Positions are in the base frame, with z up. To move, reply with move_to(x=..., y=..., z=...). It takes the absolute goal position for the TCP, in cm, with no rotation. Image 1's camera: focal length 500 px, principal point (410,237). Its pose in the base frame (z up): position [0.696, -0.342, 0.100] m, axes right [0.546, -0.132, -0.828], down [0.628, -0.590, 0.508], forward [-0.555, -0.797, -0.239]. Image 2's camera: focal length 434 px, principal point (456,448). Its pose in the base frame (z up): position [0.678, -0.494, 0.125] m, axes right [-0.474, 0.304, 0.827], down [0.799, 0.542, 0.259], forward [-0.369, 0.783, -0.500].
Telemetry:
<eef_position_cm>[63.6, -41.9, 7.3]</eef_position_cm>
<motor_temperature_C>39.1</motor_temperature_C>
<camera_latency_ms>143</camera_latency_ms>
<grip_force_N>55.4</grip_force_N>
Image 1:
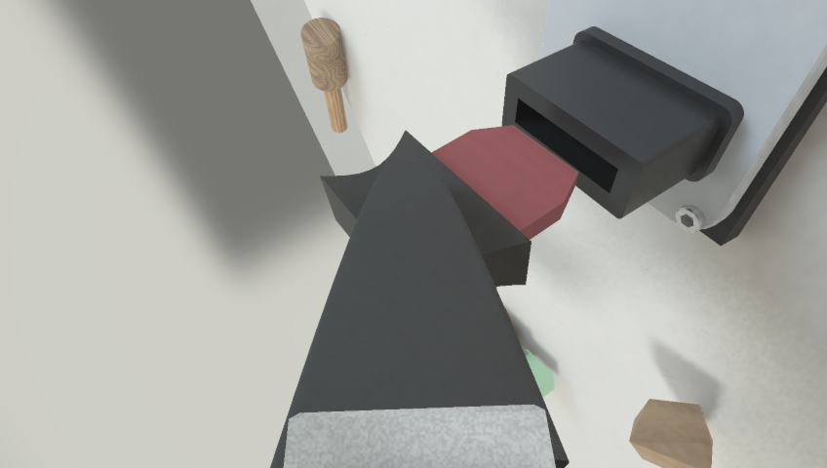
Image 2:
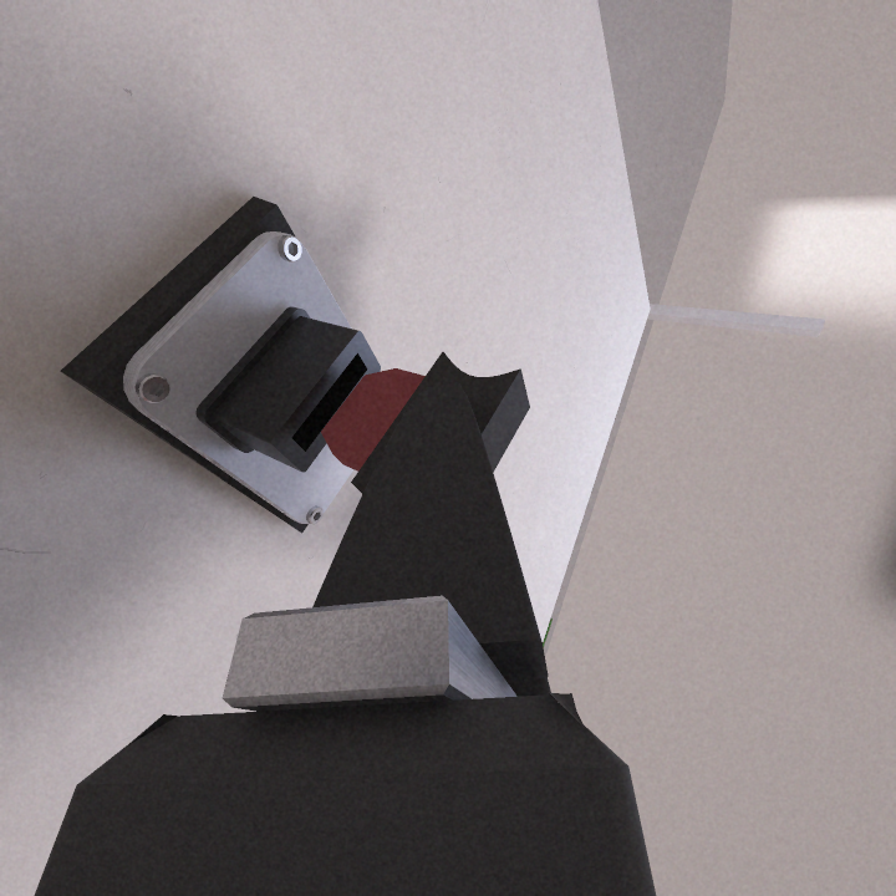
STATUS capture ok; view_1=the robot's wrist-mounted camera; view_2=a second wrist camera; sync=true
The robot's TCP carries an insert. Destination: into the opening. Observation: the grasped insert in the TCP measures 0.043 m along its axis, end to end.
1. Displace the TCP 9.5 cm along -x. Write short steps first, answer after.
Now at [63.6, -41.9, 7.3]
Move by [-9.5, 0.0, 0.0]
x: 63.6 - 9.5 = 54.1
y: -41.9 + 0.0 = -41.9
z: 7.3 + 0.0 = 7.3
Answer: move_to(x=54.1, y=-41.9, z=7.3)
